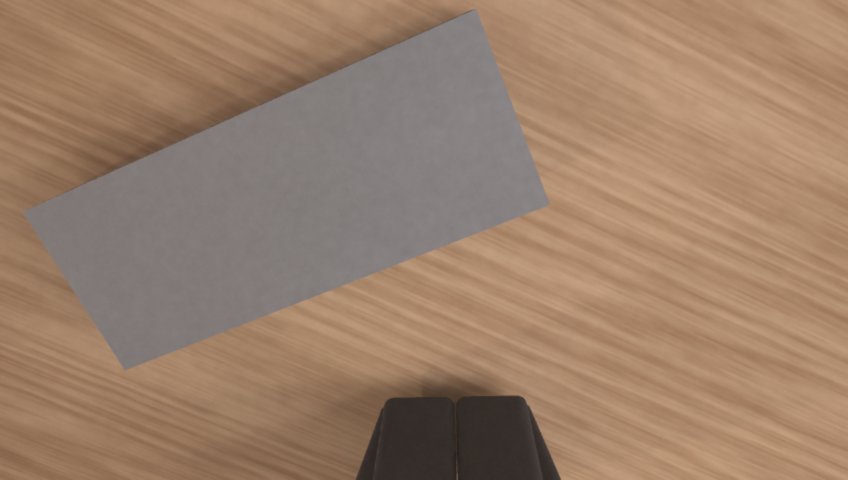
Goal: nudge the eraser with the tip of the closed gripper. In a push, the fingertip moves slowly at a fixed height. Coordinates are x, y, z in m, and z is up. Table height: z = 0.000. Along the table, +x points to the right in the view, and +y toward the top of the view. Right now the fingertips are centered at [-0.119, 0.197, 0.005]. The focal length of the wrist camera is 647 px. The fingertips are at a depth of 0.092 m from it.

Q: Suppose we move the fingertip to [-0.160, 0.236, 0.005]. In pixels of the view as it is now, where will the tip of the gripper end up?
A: [126, 188]

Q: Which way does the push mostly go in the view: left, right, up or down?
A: left

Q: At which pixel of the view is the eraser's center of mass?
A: [294, 194]

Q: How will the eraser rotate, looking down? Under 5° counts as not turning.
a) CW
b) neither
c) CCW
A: a
